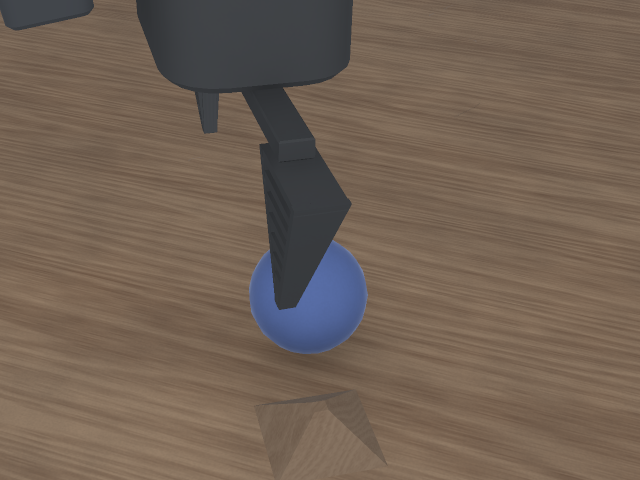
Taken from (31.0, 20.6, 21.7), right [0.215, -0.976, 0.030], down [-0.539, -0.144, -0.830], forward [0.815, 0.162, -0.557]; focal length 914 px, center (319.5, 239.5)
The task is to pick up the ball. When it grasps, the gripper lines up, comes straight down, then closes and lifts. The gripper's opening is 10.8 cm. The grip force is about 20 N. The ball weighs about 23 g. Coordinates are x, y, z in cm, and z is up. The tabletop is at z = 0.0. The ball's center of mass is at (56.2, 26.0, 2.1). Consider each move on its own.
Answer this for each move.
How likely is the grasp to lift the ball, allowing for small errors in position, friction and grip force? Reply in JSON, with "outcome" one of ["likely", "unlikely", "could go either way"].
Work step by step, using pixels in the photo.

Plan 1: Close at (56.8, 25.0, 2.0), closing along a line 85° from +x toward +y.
Open fingertips: (200, 258) and (489, 321)
Their height above the table: 2.0 cm
Way in: clear.
The fingers overlap it by 2.1 cm from their tips.
Width at the pads: 3.9 cm
Once gripped, the pads press on it about 20° from head-on.
Weight: about 23 g
Center of mass: (308, 294), 0.7 cm horizontally from the middle of where it's gripped
The pads can hold that.
Answer: {"outcome": "likely"}

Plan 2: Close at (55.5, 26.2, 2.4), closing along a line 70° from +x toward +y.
Open fingertips: (176, 246) and (438, 354)
Their height above the table: 2.4 cm
Way in: clear.
The fingers overlap it by 1.7 cm from their tips.
Width at the pads: 3.9 cm
Once gripped, the pads press on it about 20° from head-on.
Weight: about 23 g
Center of mass: (308, 294), 0.7 cm horizontally from the middle of where it's gripped
The pads can hold that.
Answer: {"outcome": "likely"}

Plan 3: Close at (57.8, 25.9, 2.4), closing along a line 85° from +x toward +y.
Open fingertips: (185, 233) and (467, 292)
Their height above the table: 2.4 cm
Way in: clear.
The fingers overlap it by 1.3 cm from their tips.
They meet a corner or a slope.
That's too steep for friction to hold.
Answer: {"outcome": "unlikely"}

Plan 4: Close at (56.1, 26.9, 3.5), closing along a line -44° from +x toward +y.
Open fingertips: (137, 307) and (404, 213)
Their height above the table: 3.5 cm
Way in: clear.
The fingers overlap it by 0.6 cm from their tips.
They meet a corner or a slope.
That's too steep for friction to hold.
Answer: {"outcome": "unlikely"}

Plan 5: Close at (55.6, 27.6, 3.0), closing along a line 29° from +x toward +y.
Open fingertips: (226, 197) and (301, 379)
Their height above the table: 3.0 cm
Way in: clear.
The fingers overlap it by 0.5 cm from their tips.
They only catch its edge, so the first finger pushes it aside.
Answer: {"outcome": "unlikely"}

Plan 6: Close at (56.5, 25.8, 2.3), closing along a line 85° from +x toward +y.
Open fingertips: (175, 254) and (465, 317)
Their height above the table: 2.3 cm
Way in: clear.
The fingers overlap it by 1.9 cm from their tips.
Width at the pads: 4.0 cm
Once gripped, the pads press on it about 10° from head-on.
Weight: about 23 g
Center of mass: (308, 294), 0.3 cm horizontally from the middle of where it's gripped
The pads can hold that.
Answer: {"outcome": "likely"}

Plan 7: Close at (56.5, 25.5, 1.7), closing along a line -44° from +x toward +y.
Open fingertips: (187, 350) and (438, 253)
Their height above the table: 1.7 cm
Way in: clear.
The fingers overlap it by 2.4 cm from their tips.
Width at the pads: 4.2 cm
Once gripped, the pads press on it head-on.
Weight: about 23 g
Center of mass: (308, 294), 0.1 cm horizontally from the middle of where it's gripped
The pads can hold that.
Answer: {"outcome": "likely"}

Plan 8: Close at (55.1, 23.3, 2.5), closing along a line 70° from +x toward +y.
Open fingertips: (248, 261) and (529, 375)
Their height above the table: 2.5 cm
Way in: clear.
The fingers overlap it by 1.6 cm from their tips.
Width at the pads: 4.0 cm
Once gripped, the pads press on it about 10° from head-on.
Weight: about 23 g
Center of mass: (308, 294), 0.1 cm horizontally from the middle of where it's gripped
The pads can hold that.
Answer: {"outcome": "likely"}
